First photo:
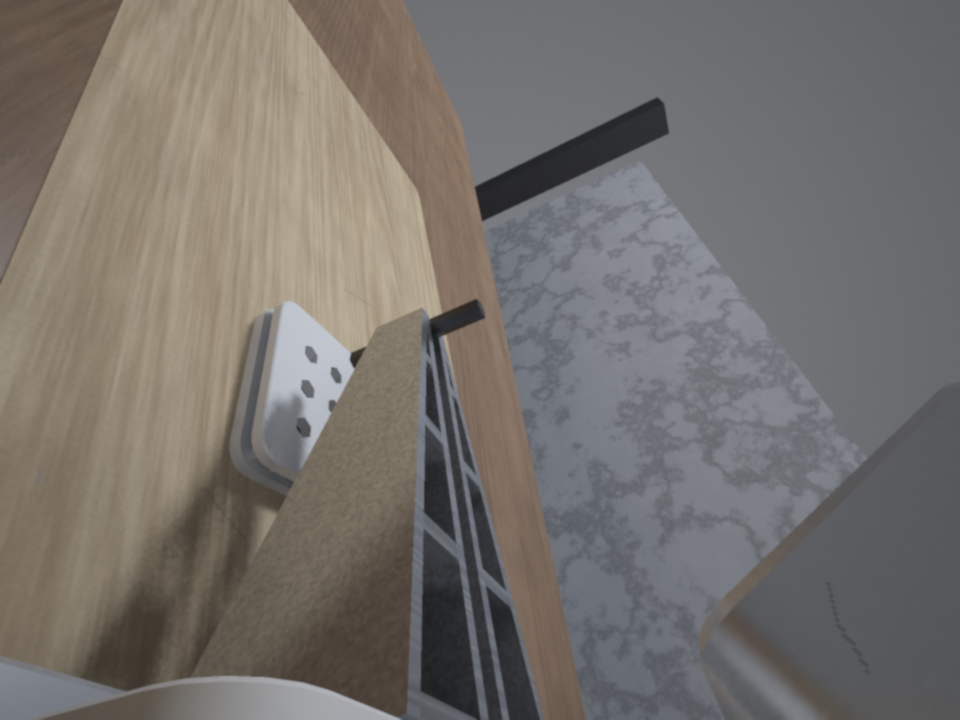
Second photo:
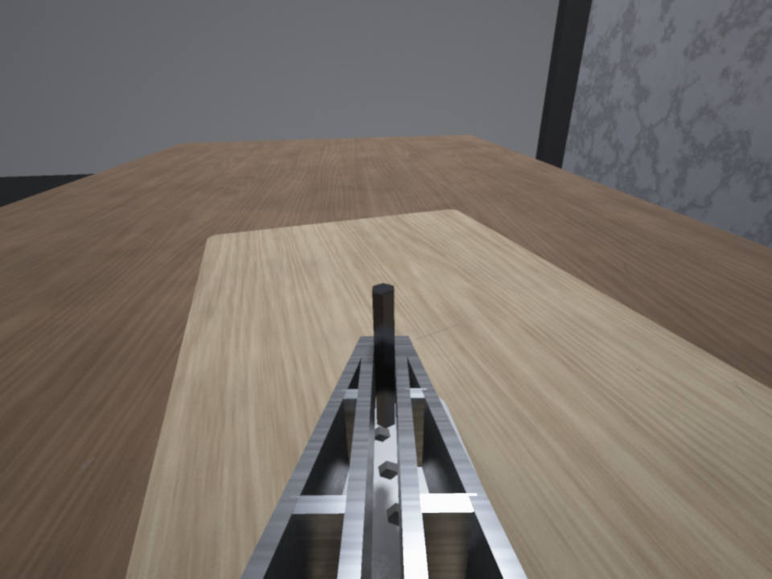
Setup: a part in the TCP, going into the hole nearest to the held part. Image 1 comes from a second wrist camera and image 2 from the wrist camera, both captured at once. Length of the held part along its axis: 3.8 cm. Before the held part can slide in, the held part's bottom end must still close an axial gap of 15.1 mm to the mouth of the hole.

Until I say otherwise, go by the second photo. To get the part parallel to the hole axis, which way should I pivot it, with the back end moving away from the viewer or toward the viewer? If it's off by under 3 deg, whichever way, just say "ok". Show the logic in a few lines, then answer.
Tip at (386, 421)
30 mm back along its center line: (383, 321)
If it were straight, that would be at (383, 321)
The difference has a component of 0.0 px away from the viewer
At about 2.4 px/mm, that's 0.0 / 2.4 = 0.0 mm
Its back end leans asin(0.0 / 30) = 0° that way
Answer: ok
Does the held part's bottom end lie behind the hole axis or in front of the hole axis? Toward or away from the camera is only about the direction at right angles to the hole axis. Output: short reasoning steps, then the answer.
The second photo: tip at (386, 421), hole at (388, 470)
The first photo: tip at (354, 362), hole at (307, 388)
Let g be the gap along the axis, d the offset away from the second photo's camera, and s the offset to the right in the second photo
s ≈ -0.4 mm
In the second photo it looks 11.3 mm out along the axis: 0.62 g + 0.78 d = 11.3
In the first photo it looks 13.7 mm out along the axis: 0.84 g + 0.44 d + 0.31 s = 13.7
Solving: g = 15.2 mm, d = 2.4 mm
Answer: behind
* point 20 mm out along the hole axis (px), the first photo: (369, 362)
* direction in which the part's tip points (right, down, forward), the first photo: [-0.90, 0.36, 0.23]
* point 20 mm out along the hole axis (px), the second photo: (387, 414)
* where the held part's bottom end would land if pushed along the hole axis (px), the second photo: (386, 462)
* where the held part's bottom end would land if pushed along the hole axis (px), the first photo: (308, 381)
